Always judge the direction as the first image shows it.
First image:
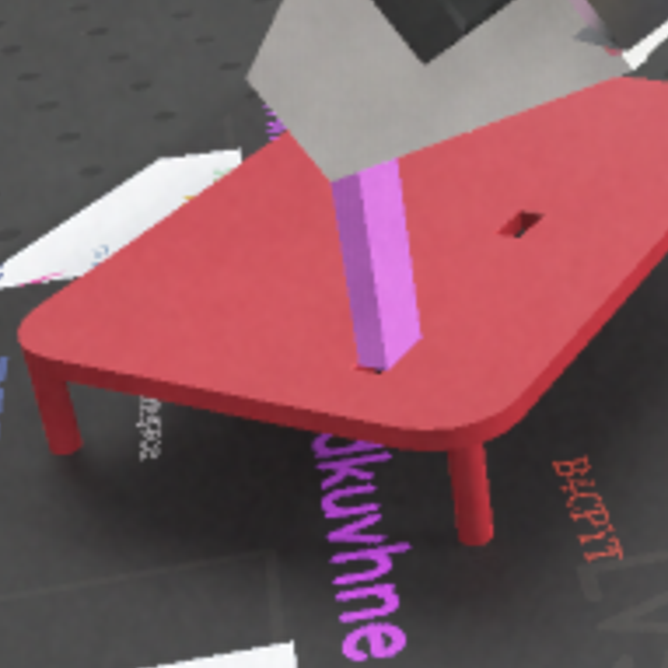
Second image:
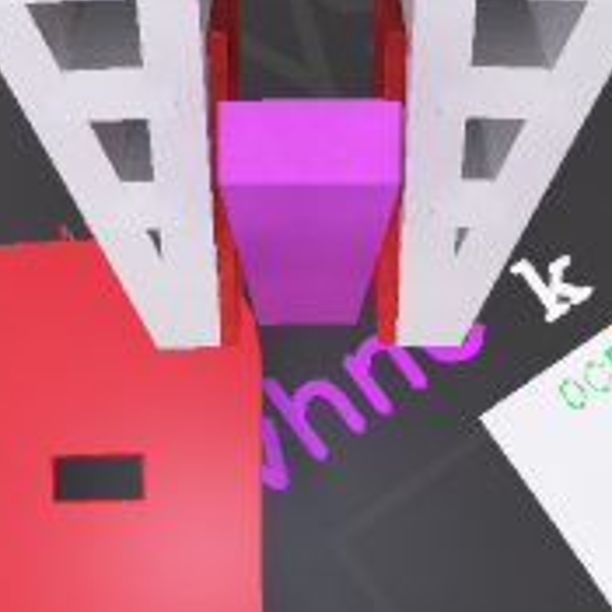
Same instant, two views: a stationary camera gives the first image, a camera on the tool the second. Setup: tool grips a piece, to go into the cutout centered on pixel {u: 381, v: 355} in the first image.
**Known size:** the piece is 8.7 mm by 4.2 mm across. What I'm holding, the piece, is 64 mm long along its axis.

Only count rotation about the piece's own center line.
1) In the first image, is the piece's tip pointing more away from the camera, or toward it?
Away
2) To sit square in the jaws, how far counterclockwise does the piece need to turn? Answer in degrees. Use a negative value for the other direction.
0
